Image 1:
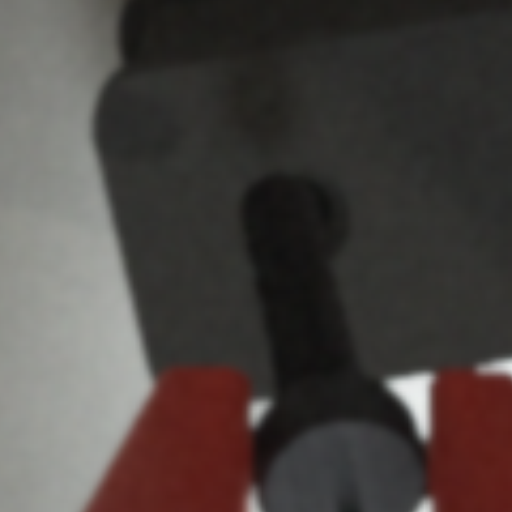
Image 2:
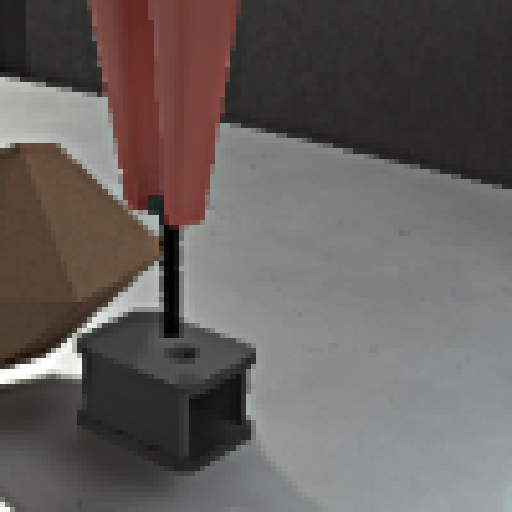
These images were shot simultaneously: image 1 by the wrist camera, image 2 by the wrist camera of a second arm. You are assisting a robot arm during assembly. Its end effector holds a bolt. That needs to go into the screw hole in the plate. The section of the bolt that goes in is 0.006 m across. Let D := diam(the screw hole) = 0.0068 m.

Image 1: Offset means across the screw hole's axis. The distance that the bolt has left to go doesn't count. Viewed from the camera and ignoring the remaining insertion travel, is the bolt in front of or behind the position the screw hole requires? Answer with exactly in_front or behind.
in_front

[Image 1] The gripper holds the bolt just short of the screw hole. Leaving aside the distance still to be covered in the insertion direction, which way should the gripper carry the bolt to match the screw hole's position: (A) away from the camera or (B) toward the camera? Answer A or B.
A

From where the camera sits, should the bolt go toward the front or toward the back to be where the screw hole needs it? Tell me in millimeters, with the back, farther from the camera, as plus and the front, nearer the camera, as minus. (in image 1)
+4.2 mm

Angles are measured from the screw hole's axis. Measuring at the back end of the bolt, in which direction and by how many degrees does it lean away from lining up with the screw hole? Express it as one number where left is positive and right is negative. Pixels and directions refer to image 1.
-8.5°

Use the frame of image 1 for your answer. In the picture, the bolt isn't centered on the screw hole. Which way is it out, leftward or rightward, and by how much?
Leftward, 1.3 mm

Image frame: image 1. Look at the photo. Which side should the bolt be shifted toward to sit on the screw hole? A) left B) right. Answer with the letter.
B

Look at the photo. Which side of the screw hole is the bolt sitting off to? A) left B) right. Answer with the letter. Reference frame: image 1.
A

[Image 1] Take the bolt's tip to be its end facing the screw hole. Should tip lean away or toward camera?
away

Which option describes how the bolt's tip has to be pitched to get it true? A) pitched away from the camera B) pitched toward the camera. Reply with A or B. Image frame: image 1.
A

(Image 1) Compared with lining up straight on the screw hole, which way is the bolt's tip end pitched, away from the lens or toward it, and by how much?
Toward the lens, 5.9°
